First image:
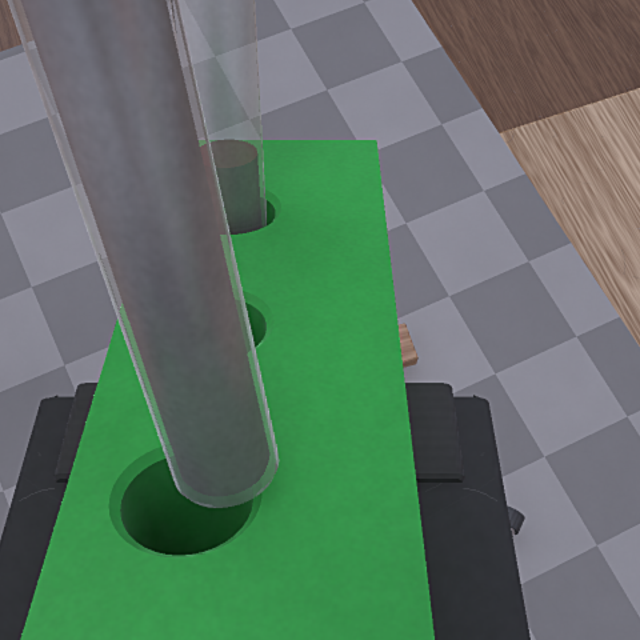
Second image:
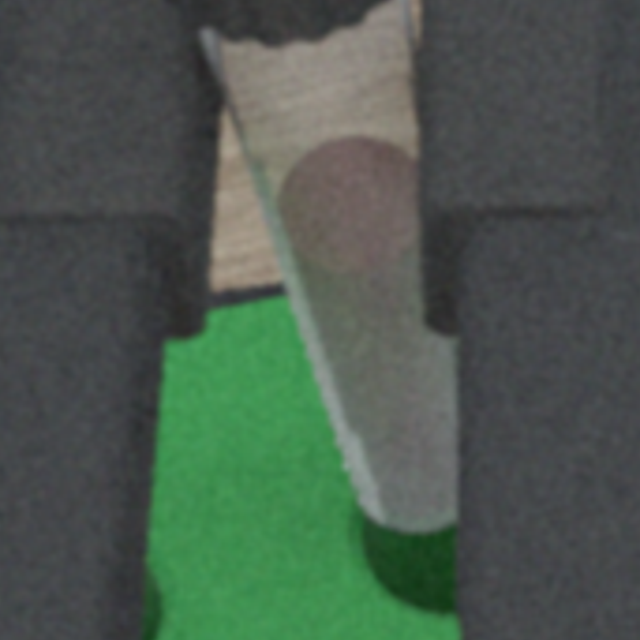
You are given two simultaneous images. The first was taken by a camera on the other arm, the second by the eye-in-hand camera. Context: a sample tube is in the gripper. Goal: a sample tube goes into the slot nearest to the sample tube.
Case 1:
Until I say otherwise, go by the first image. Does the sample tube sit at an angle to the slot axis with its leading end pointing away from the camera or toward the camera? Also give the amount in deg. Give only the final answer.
toward, 6.9°
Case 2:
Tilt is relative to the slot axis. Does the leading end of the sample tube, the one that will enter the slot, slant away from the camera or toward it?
toward
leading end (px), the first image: (228, 473)
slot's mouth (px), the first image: (186, 495)
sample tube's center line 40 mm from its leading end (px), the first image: (107, 45)
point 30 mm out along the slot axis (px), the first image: (136, 232)
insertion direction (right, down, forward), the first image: [0.00, 0.70, 0.72]
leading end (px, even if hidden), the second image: (420, 468)
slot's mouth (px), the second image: (449, 526)
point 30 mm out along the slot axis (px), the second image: (442, 310)
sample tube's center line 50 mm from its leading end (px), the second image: (341, 156)
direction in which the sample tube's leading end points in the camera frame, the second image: [0.05, 0.52, 0.85]
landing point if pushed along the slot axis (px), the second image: (420, 480)
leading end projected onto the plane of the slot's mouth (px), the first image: (230, 485)
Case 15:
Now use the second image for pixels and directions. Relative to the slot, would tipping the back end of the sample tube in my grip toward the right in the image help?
Yes
